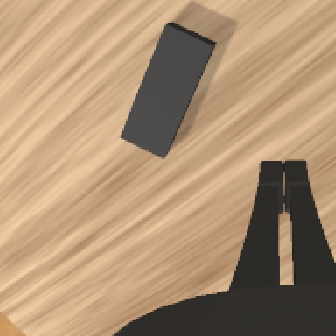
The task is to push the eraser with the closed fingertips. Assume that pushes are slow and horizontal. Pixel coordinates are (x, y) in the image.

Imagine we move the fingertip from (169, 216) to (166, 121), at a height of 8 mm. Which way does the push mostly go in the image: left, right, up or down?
up

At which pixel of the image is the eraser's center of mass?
(167, 90)

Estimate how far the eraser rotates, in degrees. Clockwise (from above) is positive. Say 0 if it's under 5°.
0
